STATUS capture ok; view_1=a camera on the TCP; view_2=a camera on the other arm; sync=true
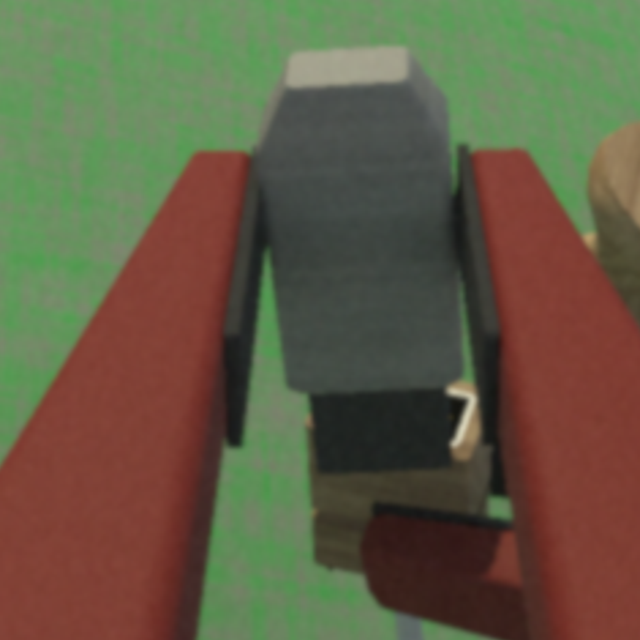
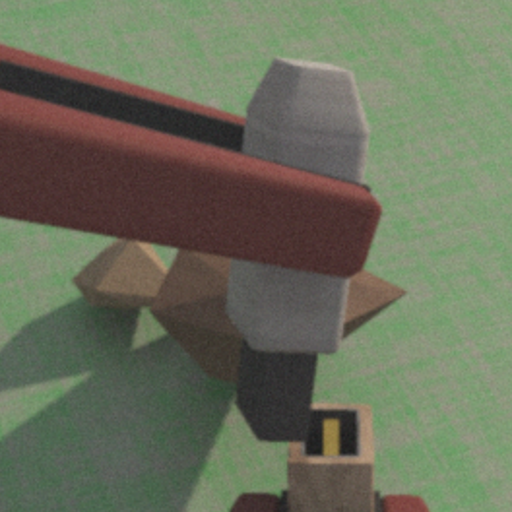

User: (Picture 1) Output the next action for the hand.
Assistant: Swing the gripped cable plug's tail end 3° to the right and 8° nearer to the camera, pivoting on its tip. Roll it 16° clockwise, as seen from its tail end. Shift the gripped cable plug 1.6 mm to the right and 7.7 mm further from the camera. Then push it straight in.

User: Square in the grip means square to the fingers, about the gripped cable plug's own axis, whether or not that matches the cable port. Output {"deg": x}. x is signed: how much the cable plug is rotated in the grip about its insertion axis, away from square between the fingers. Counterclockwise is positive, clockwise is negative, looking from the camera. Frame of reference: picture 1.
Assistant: {"deg": -2}

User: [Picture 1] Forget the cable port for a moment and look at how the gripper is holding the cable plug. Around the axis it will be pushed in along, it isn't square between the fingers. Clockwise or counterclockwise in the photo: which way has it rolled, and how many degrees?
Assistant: clockwise, 2 degrees
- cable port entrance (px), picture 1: (399, 406)
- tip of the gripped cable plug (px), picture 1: (385, 453)
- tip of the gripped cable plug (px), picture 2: (269, 423)
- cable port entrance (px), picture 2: (331, 432)
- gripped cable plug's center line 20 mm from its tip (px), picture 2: (288, 267)
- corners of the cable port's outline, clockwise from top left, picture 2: (306, 409), (356, 410), (358, 456), (303, 455)
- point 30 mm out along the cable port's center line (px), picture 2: (334, 198)
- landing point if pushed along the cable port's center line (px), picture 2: (269, 433)
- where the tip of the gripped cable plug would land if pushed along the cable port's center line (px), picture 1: (385, 463)
